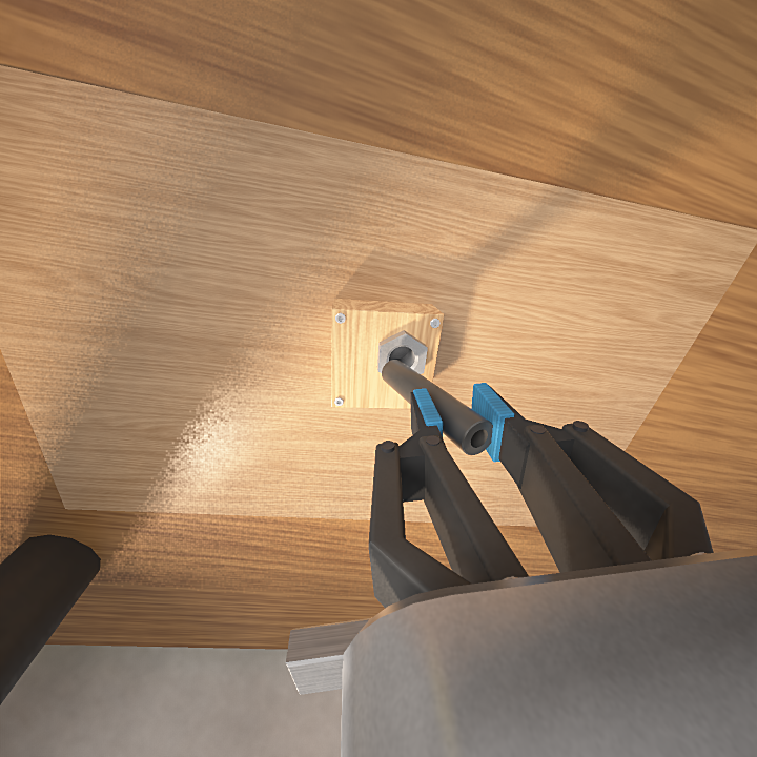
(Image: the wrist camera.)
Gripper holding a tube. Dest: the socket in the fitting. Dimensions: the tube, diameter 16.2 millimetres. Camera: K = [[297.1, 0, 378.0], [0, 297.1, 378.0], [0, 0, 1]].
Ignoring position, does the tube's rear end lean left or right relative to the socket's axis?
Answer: right

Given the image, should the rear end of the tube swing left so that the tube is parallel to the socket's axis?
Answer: yes

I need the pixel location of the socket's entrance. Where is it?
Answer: [402, 359]

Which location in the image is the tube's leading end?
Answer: [393, 371]

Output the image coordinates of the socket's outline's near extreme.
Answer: [398, 348]

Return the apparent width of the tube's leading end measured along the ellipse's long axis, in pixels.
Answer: 26 px

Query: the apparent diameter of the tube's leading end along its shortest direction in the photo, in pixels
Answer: 22 px

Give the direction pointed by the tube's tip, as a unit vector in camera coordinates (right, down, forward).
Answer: [-0.39, -0.35, 0.85]

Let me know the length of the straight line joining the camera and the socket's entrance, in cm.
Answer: 19.6 cm

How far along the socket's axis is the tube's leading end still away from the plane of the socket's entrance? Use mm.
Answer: 11.5 mm

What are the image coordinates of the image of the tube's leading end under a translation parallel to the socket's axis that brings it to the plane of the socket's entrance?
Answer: [391, 364]

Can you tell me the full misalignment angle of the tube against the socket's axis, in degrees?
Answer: 18°
